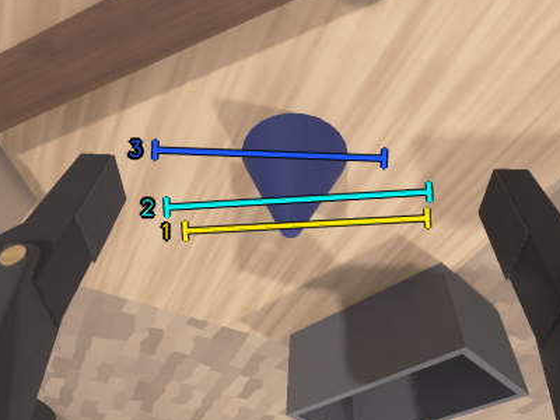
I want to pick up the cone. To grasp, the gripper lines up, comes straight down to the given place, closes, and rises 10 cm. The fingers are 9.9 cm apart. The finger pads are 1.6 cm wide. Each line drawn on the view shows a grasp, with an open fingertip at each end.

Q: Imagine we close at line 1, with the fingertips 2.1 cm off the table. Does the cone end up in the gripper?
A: No
